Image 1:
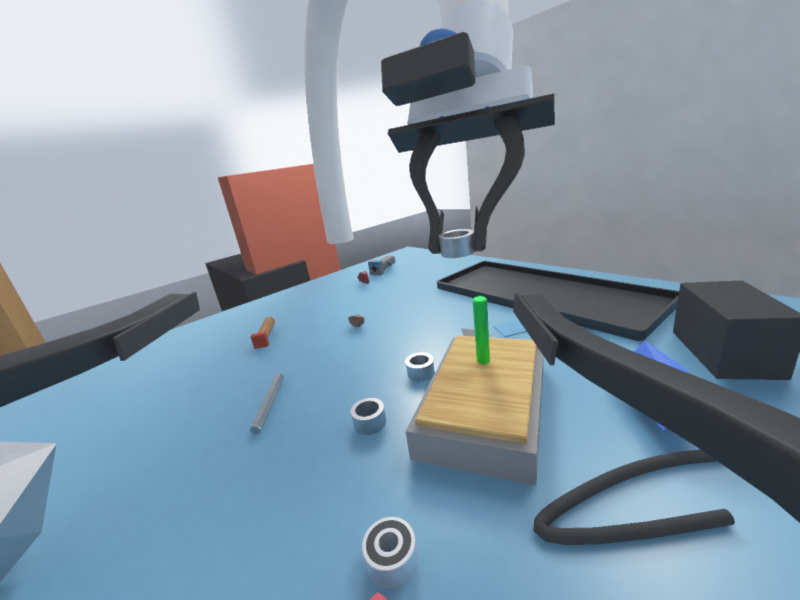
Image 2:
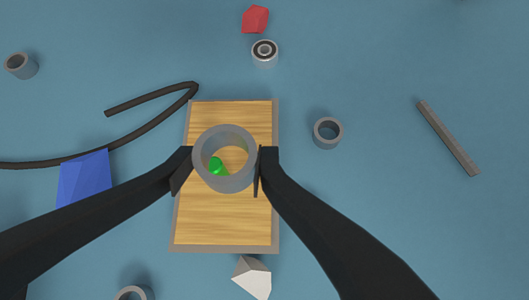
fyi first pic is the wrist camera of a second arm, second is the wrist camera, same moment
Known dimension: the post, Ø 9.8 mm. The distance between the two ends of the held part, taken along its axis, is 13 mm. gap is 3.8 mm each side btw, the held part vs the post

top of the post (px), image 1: [479, 298]
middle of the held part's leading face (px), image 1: [458, 252]
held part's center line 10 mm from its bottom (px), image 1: [456, 238]
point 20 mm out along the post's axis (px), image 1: [477, 270]
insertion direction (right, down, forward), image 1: [0.14, 0.92, 0.37]
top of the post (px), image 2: [212, 164]
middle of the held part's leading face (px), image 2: [230, 165]
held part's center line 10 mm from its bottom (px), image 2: [226, 156]
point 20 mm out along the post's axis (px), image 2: [202, 150]
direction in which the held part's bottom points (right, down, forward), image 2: [0.03, 0.39, 0.92]
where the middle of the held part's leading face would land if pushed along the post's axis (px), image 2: [240, 183]
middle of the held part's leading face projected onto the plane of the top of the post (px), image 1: [461, 292]

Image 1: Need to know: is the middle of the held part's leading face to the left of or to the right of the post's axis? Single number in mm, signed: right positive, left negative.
-12.1

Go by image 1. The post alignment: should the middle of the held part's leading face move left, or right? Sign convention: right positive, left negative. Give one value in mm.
12.1

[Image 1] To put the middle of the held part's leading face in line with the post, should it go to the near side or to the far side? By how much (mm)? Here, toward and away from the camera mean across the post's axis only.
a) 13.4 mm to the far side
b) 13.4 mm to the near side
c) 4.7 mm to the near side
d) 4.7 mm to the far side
b

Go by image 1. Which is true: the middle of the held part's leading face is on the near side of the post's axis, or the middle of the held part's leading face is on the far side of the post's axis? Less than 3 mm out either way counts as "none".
far side

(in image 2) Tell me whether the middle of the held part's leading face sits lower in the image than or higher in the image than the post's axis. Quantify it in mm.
10.6 mm lower

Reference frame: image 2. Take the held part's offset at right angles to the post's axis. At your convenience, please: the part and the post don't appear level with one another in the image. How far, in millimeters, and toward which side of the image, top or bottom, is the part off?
Toward the bottom, 10.6 mm
